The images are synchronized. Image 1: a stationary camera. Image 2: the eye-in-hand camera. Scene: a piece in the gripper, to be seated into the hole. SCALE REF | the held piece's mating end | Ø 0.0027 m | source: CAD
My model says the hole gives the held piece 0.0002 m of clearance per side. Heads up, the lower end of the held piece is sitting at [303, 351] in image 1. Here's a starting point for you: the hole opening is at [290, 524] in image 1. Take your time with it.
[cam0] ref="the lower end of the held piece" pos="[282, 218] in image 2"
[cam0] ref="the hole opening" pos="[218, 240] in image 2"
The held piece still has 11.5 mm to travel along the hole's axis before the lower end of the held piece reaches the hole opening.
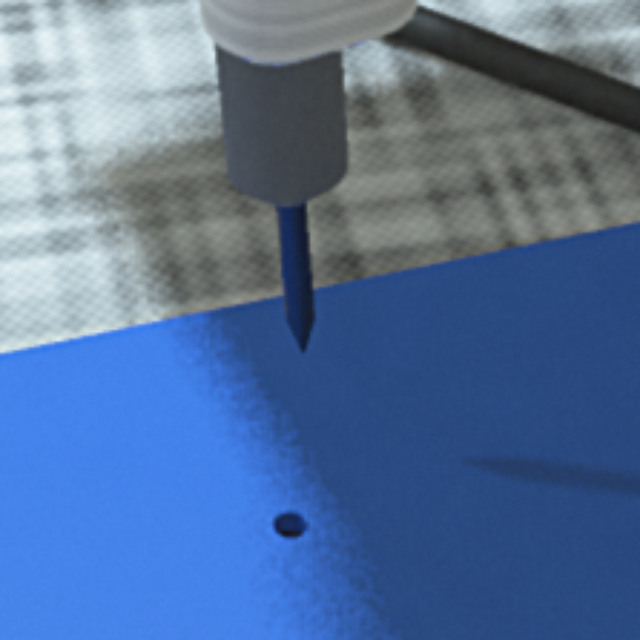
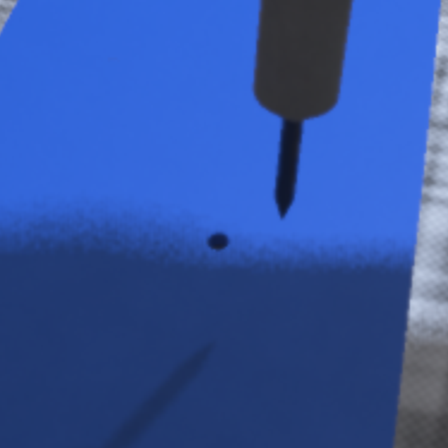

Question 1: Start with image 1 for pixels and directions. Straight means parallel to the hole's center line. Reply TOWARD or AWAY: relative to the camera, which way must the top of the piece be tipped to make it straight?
TOWARD
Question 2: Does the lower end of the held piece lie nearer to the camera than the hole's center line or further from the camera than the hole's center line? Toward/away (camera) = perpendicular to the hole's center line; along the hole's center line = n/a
further
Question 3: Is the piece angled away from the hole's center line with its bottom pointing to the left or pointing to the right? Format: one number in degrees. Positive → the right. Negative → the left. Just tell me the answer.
5.1
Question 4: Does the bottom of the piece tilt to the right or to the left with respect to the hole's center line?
right
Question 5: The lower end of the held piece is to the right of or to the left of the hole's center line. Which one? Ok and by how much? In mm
1 mm right
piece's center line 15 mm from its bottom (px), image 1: [293, 226]
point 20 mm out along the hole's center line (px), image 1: [296, 375]
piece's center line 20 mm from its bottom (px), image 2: [294, 103]
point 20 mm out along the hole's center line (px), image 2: [210, 142]
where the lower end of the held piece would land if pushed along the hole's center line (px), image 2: [283, 271]
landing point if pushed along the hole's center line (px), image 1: [299, 434]
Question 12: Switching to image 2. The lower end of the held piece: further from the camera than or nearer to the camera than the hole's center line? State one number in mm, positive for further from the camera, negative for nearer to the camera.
-6
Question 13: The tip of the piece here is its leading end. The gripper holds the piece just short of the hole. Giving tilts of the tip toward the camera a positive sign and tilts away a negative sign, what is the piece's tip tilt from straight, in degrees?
+2.8°
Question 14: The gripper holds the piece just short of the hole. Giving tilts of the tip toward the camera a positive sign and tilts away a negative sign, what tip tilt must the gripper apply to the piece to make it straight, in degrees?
-2.8°
